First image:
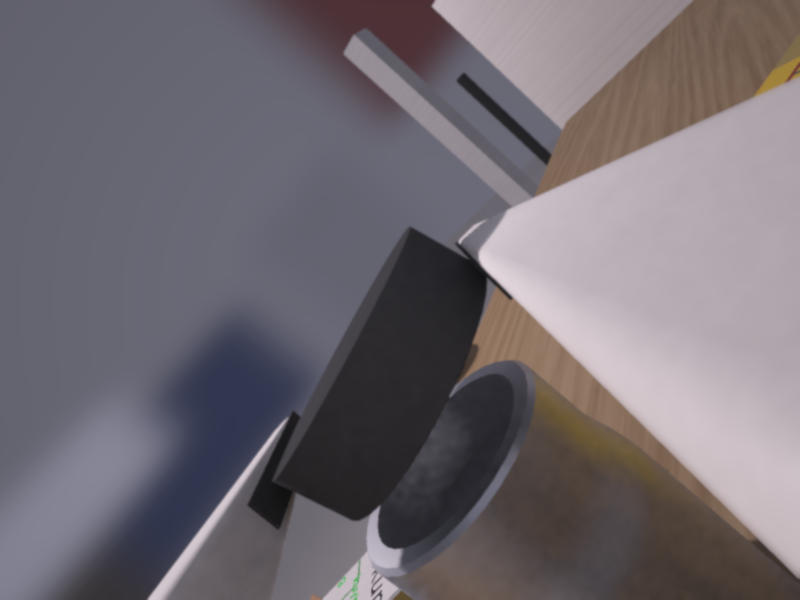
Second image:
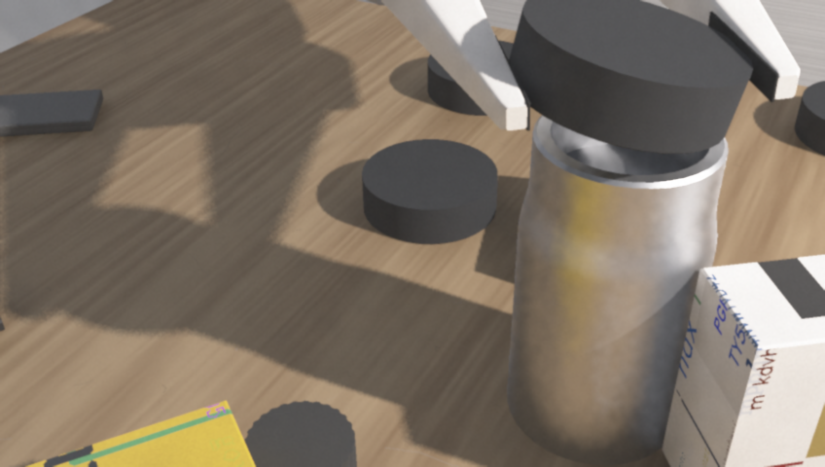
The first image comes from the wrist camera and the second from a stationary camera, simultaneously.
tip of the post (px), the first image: (442, 453)
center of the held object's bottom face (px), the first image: (414, 386)
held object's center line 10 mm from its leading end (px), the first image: (369, 362)
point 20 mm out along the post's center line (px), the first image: (362, 391)
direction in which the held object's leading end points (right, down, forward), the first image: [0.87, 0.48, 0.10]
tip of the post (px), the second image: (629, 134)
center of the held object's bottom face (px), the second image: (615, 97)
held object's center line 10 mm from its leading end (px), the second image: (628, 58)
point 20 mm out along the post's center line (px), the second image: (639, 59)
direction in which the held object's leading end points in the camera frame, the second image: [-0.19, 0.82, 0.55]
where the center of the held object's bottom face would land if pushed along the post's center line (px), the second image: (609, 142)
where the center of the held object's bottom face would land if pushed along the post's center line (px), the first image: (461, 424)
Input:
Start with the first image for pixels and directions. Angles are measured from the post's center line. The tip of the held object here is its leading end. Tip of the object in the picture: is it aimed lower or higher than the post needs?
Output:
higher
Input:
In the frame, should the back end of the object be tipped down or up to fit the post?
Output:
up
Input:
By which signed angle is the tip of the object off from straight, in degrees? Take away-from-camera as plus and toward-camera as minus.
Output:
-3.8°
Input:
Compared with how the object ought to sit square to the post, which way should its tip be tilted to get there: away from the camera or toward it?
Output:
Away from the camera
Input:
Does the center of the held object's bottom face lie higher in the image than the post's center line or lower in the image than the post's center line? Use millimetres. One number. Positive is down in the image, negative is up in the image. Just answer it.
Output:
-7
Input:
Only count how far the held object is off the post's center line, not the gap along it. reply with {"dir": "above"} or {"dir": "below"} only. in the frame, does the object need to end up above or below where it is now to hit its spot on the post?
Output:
{"dir": "below"}
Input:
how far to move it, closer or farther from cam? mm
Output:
closer, 1 mm
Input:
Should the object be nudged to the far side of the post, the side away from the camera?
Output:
No
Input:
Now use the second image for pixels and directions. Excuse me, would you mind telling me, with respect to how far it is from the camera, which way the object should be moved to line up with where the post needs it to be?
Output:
Farther from the camera
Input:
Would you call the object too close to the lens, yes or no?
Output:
Yes
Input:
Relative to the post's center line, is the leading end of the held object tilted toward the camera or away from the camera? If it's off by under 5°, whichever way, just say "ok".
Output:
ok
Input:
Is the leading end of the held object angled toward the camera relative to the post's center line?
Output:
yes
